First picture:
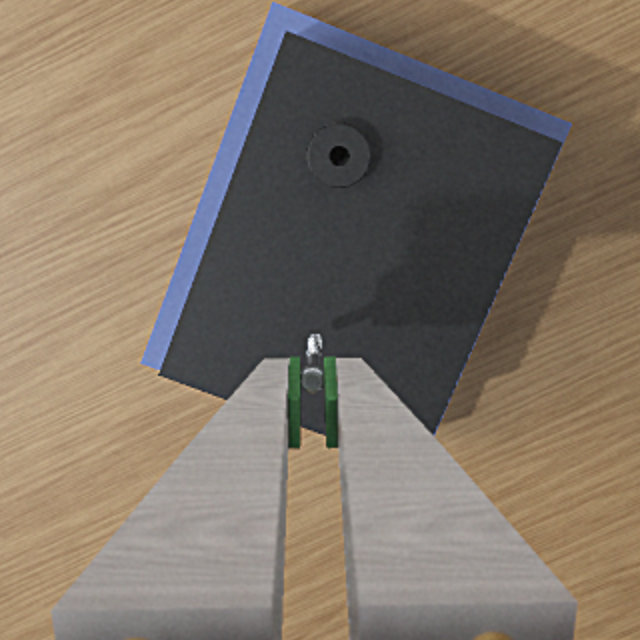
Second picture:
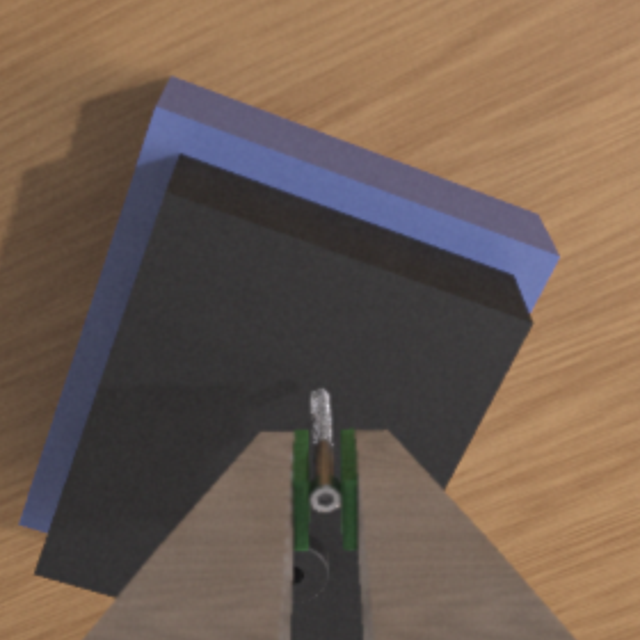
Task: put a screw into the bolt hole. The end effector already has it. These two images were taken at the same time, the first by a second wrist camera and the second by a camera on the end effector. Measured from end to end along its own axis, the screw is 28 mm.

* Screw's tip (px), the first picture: x=315, y=340
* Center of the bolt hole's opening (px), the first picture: x=339, y=156
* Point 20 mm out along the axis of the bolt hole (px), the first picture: x=343, y=162
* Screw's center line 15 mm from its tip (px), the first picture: x=313, y=360
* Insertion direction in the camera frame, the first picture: [-0.01, -0.19, 0.98]
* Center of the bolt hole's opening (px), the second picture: x=292, y=575
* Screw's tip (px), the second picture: x=319, y=395
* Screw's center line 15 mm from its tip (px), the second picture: x=322, y=448
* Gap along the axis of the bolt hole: 0.2 cm
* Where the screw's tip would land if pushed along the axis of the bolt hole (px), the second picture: x=319, y=388
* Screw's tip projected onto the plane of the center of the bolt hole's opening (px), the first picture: x=315, y=337
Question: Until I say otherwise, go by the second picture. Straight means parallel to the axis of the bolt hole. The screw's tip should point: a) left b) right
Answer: b
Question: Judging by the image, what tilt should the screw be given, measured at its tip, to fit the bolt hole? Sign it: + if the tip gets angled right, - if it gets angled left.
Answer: 2°
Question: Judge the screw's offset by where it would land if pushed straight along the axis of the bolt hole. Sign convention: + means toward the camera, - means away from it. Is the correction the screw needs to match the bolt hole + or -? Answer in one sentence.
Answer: The correction is -.
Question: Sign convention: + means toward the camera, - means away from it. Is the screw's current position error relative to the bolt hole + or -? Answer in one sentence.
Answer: The error is +.
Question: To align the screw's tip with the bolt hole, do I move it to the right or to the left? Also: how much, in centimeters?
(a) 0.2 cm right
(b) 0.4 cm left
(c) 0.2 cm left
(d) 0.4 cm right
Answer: b
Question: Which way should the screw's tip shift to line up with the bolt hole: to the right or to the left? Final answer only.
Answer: Left
